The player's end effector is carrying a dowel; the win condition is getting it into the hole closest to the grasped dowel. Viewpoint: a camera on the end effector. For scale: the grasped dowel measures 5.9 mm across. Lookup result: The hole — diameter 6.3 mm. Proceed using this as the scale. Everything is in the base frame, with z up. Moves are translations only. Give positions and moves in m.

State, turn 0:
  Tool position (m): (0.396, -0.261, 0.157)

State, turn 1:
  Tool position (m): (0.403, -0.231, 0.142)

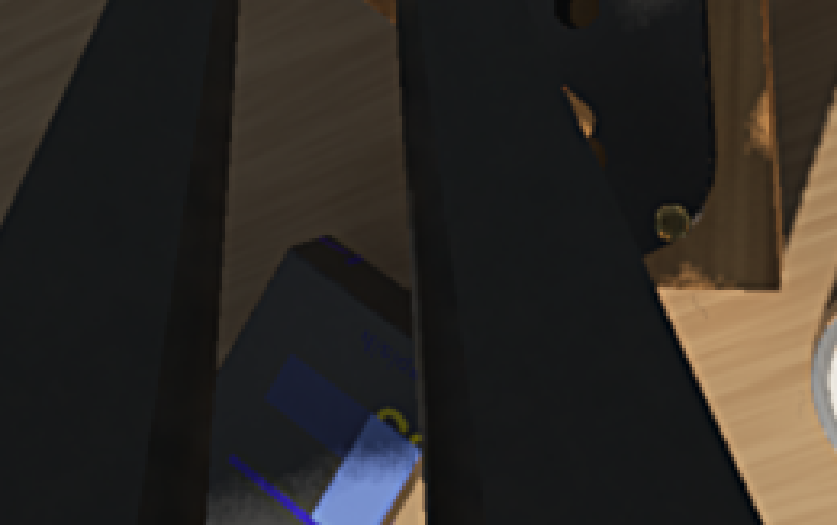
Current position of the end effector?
(0.403, -0.231, 0.142)
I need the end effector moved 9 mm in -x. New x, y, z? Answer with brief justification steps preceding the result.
Now at (0.403, -0.231, 0.142)
Move by (-0.009, 0.000, 0.000)
x: 0.403 - 0.009 = 0.394
y: -0.231 + 0.000 = -0.231
z: 0.142 + 0.000 = 0.142
Answer: (0.394, -0.231, 0.142)
